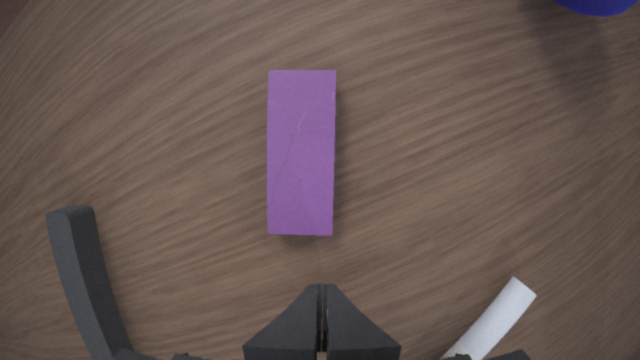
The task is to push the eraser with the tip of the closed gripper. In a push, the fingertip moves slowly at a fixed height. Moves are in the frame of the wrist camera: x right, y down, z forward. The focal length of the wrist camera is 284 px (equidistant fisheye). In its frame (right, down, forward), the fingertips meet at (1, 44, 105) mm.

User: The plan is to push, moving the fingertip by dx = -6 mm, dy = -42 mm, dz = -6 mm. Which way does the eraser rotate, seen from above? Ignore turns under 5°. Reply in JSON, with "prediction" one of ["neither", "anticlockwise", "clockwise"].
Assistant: {"prediction": "neither"}

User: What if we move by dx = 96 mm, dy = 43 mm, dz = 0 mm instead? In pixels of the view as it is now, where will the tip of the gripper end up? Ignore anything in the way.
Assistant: (508, 349)

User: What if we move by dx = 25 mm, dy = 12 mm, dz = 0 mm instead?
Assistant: (382, 318)

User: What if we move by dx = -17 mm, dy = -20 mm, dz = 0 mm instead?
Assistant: (278, 245)

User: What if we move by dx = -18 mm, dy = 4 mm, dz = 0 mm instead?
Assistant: (277, 301)
